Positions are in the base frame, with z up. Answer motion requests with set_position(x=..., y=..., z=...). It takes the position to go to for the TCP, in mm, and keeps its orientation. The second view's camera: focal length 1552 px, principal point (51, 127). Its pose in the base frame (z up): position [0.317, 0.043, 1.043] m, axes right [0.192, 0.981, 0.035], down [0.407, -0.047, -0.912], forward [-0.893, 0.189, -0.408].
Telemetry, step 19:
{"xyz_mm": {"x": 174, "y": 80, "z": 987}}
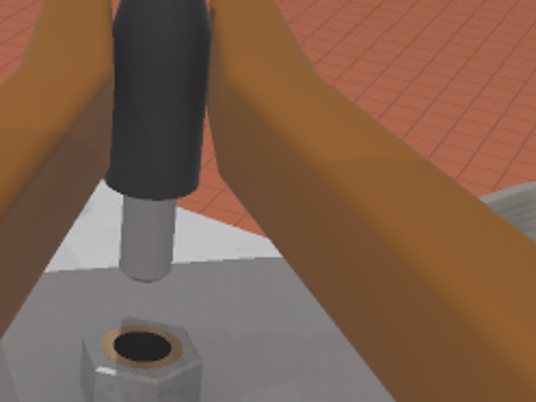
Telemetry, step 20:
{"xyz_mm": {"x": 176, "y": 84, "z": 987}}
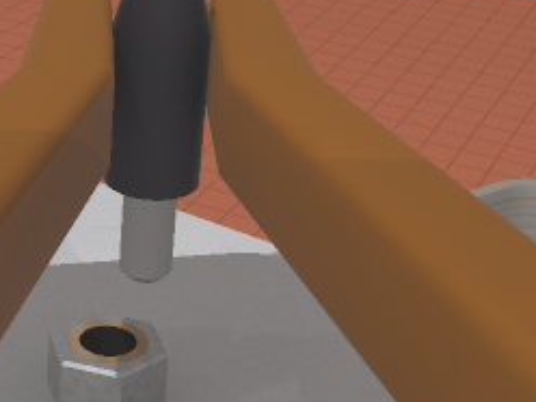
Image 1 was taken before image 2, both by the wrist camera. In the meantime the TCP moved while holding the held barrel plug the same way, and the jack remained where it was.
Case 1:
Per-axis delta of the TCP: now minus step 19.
{"x": 2, "y": 4, "z": 0}
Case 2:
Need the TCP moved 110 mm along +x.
set_position(x=286, y=84, z=987)
